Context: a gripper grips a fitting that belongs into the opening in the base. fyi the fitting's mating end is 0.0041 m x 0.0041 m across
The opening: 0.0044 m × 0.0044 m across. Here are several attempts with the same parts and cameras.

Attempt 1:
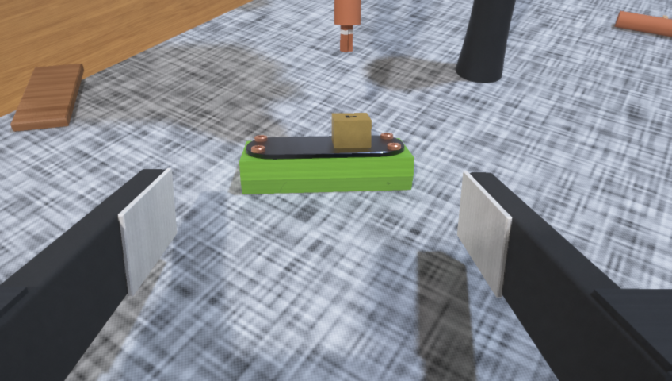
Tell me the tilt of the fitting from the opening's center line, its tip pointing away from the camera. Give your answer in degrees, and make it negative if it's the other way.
3
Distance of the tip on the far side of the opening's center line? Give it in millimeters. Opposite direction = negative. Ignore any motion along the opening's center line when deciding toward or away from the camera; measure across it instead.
-0.9
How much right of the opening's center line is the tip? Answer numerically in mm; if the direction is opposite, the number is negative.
-1.8
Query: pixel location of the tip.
(347, 51)
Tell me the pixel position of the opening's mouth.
(350, 116)
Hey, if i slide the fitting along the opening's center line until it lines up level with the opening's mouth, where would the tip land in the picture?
(346, 117)
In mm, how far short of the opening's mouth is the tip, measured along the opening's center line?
26.1 mm

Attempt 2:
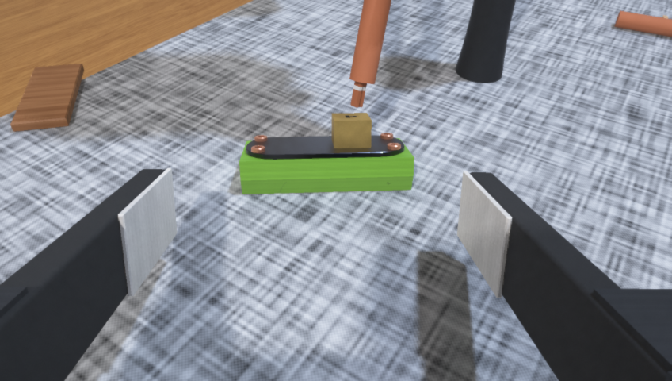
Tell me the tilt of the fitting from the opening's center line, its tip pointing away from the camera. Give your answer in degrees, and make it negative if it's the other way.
-1
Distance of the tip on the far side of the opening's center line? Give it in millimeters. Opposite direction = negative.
-2.6
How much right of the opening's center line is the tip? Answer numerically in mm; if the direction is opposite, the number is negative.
2.5
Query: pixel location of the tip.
(357, 106)
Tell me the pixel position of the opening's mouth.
(350, 116)
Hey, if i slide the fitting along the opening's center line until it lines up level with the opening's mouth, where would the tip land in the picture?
(357, 117)
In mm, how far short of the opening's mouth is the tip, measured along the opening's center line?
4.6 mm

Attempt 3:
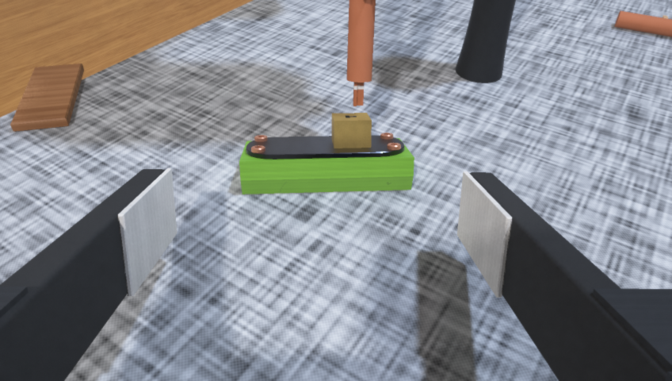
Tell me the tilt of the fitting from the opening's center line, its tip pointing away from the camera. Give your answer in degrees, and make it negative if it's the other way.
2
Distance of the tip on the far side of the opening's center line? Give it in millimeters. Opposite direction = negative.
1.8
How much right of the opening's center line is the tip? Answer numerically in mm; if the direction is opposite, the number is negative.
2.9
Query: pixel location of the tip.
(358, 105)
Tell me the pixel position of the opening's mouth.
(350, 116)
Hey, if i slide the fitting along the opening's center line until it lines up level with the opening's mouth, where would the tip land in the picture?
(358, 115)
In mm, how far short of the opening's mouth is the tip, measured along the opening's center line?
4.4 mm

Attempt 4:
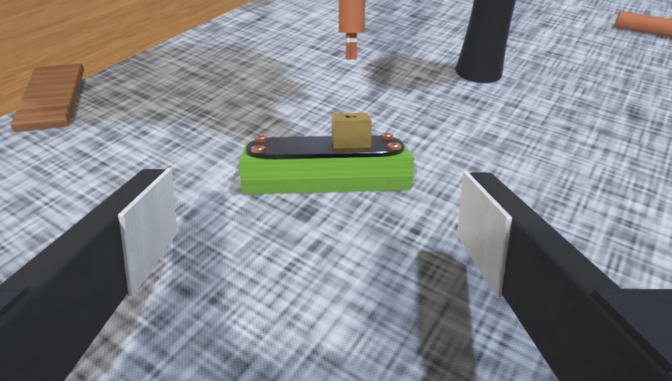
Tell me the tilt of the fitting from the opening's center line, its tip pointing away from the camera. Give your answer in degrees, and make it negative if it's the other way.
0
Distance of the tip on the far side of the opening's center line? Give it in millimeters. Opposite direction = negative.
0.0
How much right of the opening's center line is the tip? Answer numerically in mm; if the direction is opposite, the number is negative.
0.0
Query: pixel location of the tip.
(351, 59)
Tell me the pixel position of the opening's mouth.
(350, 116)
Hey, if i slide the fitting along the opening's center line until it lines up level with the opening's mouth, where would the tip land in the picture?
(350, 116)
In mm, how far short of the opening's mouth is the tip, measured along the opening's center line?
23.0 mm

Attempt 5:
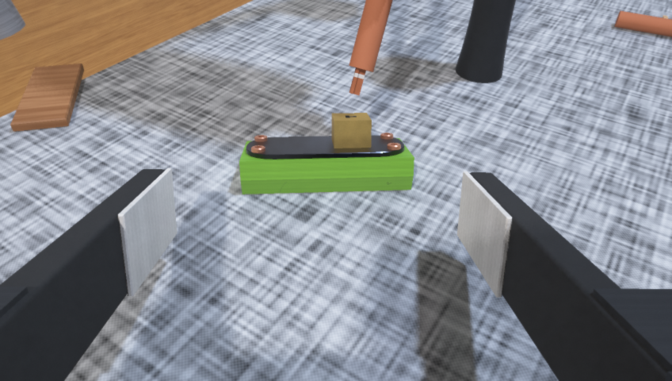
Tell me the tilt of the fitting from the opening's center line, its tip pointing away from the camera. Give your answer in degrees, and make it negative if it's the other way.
-8
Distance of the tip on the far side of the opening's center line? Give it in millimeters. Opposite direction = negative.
-0.9
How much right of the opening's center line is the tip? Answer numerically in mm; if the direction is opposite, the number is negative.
1.3
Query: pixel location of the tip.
(354, 94)
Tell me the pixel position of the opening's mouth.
(350, 116)
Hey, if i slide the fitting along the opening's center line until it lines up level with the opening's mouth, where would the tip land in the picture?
(354, 117)
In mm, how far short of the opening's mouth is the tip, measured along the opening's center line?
9.3 mm
